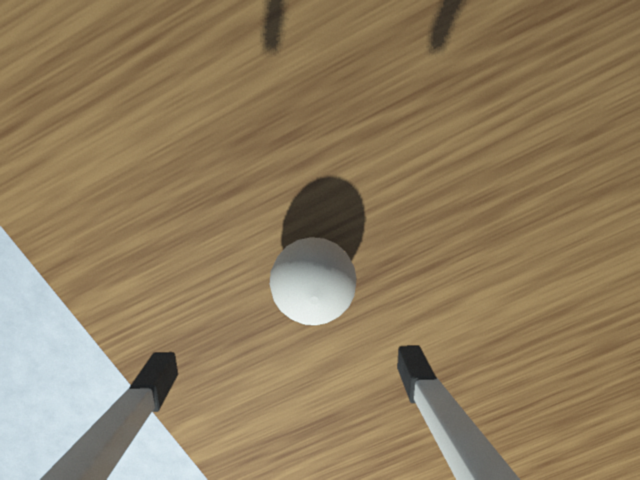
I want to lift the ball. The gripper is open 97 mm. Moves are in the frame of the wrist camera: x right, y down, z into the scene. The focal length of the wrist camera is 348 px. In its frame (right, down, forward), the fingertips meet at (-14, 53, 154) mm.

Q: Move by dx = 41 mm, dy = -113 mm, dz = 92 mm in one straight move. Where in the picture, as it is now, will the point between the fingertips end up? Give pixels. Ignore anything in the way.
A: (357, 155)

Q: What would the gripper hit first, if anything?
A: Nothing
